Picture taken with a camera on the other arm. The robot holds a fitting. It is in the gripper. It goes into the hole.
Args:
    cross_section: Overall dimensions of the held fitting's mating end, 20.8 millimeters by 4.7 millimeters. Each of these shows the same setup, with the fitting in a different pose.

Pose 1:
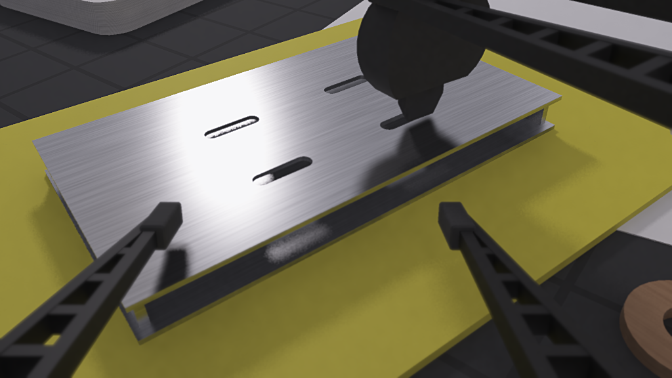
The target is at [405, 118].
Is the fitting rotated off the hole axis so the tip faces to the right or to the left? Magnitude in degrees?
Left, 0.4 degrees
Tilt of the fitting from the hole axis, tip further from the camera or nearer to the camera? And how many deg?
Nearer, 3.5 degrees
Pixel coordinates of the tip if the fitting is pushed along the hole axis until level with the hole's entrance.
[419, 120]
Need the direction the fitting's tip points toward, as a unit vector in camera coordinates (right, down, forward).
[0.02, 0.83, 0.56]

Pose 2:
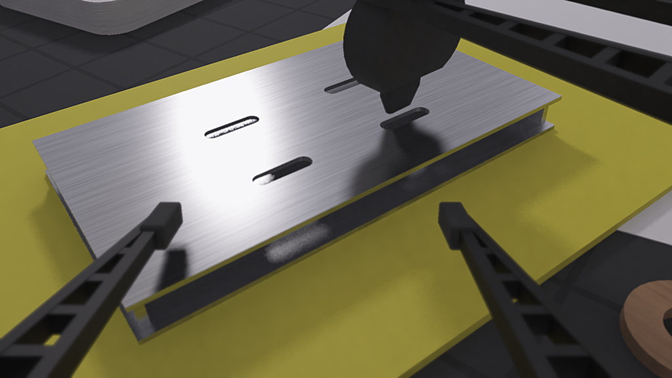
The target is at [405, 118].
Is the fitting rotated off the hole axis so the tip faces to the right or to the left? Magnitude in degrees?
Left, 3.4 degrees
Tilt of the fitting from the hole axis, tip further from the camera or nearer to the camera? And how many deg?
Nearer, 2.5 degrees
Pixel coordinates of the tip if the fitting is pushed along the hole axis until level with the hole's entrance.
[397, 113]
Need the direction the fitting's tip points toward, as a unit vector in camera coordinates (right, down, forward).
[-0.03, 0.81, 0.58]

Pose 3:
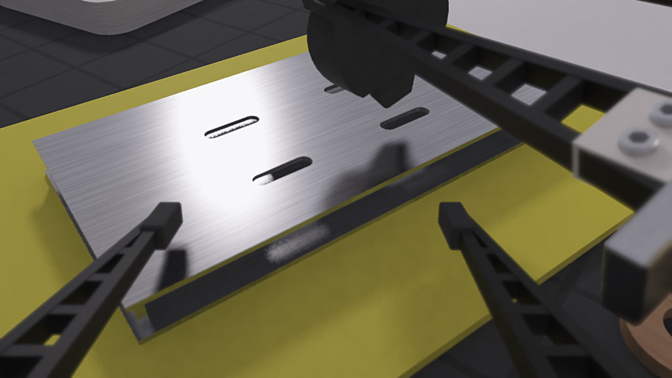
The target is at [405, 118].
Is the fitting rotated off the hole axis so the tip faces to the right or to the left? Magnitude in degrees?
Right, 13.7 degrees
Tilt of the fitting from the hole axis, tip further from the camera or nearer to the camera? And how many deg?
Further, 7.0 degrees
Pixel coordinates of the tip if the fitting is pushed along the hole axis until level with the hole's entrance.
[396, 121]
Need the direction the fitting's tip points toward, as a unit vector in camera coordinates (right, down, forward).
[0.28, 0.70, 0.65]

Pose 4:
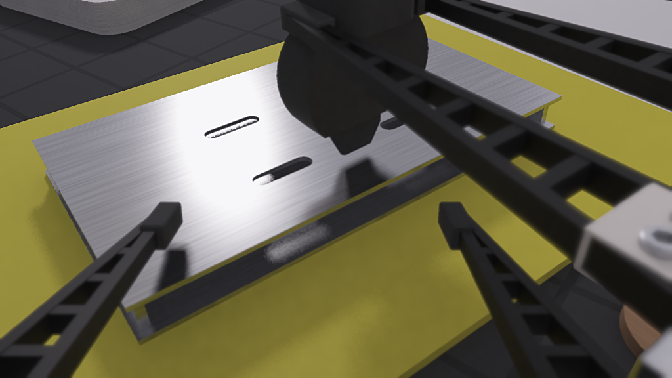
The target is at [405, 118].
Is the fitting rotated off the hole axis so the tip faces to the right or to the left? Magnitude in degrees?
Right, 0.1 degrees
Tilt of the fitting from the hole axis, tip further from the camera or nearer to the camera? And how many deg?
0.0 degrees
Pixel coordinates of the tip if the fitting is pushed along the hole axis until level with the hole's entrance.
[355, 155]
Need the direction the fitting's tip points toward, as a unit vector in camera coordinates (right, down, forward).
[0.03, 0.79, 0.61]

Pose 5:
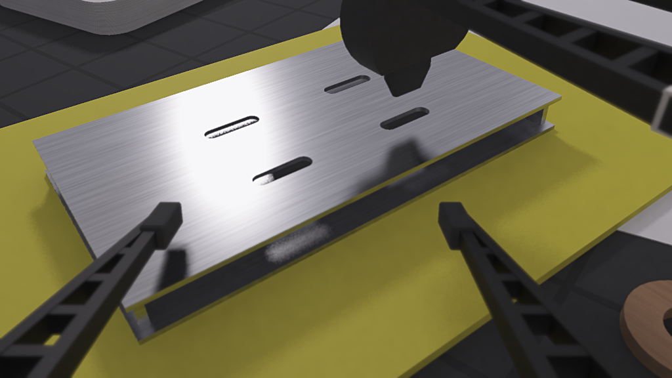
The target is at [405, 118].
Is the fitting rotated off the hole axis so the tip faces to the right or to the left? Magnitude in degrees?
0.0 degrees
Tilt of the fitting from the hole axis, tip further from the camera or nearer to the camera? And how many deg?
0.0 degrees
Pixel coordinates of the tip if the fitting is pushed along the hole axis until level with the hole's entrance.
[405, 118]
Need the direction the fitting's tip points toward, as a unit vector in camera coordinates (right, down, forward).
[0.03, 0.79, 0.61]

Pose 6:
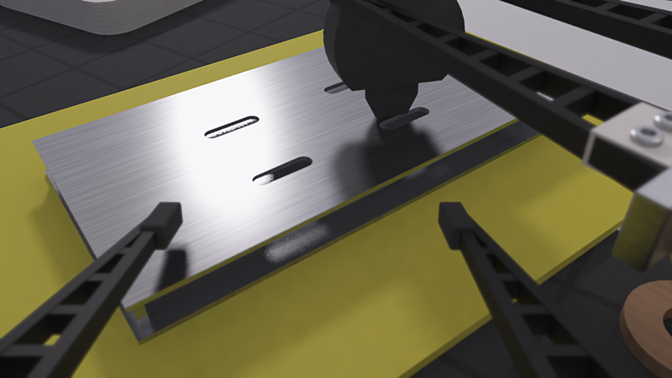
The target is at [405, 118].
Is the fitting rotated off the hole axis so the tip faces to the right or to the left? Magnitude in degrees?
Right, 0.8 degrees
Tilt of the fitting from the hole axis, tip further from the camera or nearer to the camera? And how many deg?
Nearer, 6.8 degrees
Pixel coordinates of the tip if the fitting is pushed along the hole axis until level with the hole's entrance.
[391, 115]
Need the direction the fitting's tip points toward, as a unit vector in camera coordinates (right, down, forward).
[0.03, 0.86, 0.51]
